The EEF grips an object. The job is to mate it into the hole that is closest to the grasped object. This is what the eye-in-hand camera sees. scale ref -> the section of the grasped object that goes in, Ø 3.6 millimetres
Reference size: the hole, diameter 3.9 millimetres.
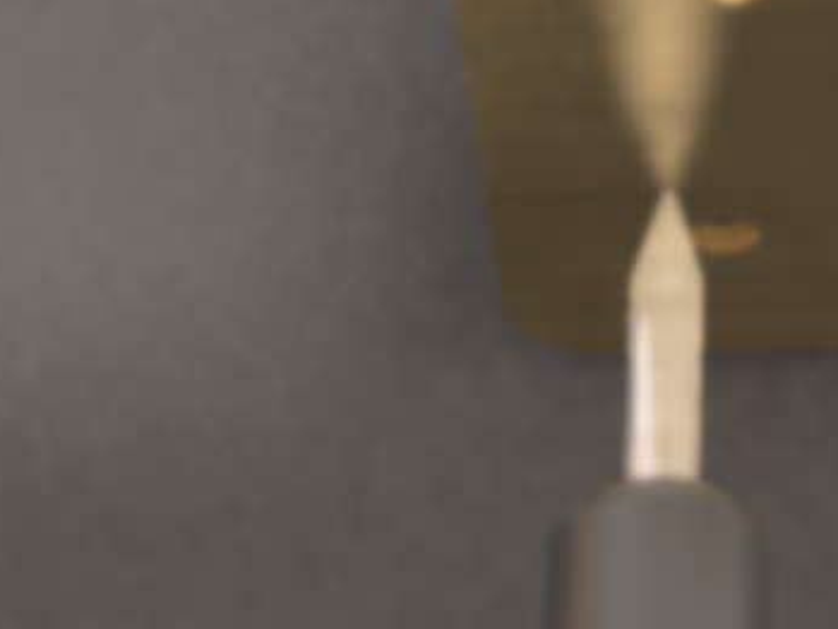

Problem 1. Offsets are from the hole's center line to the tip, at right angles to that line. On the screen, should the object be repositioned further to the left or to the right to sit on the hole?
It should be repositioned further to the right.
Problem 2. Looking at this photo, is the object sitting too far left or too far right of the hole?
It's sitting too far left.
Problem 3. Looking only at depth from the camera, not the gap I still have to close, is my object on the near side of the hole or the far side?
It's on the near side.
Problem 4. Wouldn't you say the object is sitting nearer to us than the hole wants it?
Yes
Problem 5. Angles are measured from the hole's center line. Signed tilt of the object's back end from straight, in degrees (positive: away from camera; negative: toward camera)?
-9°
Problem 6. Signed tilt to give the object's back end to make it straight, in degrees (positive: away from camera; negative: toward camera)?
+9°
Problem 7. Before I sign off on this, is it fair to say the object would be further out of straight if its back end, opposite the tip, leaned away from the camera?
No
